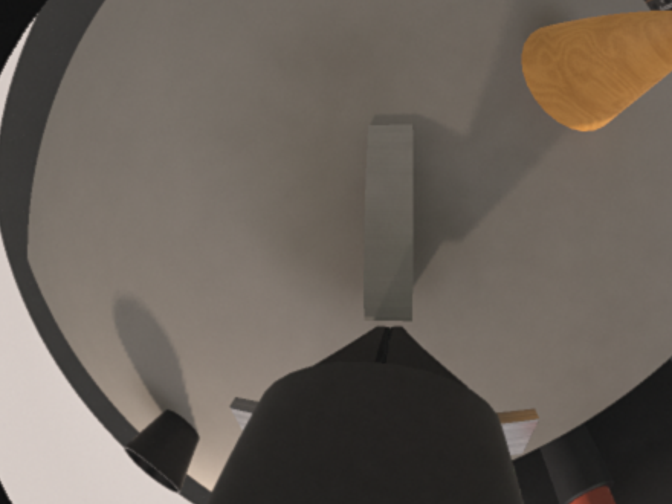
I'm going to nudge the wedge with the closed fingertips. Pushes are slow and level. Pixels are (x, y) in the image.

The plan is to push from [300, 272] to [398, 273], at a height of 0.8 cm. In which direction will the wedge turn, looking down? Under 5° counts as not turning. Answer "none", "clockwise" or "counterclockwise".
counterclockwise
